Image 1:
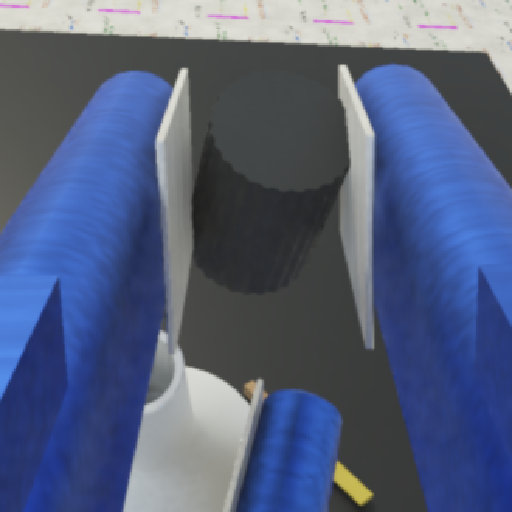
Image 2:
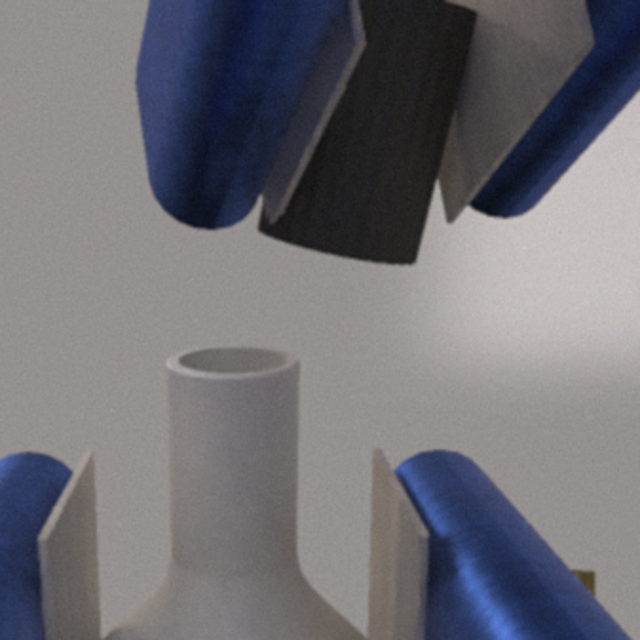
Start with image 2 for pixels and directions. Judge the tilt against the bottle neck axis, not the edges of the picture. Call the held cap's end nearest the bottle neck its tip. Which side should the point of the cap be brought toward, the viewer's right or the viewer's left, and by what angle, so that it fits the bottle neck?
The viewer's right, 11.3°
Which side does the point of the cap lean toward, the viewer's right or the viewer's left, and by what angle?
The viewer's left, 11.3°
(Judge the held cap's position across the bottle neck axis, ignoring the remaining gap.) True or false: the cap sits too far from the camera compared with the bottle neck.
True
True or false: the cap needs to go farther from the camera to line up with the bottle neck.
False
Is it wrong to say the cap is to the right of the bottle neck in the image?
No
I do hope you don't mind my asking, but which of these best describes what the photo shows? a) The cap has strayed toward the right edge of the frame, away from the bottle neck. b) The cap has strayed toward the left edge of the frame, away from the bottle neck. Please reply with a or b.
a
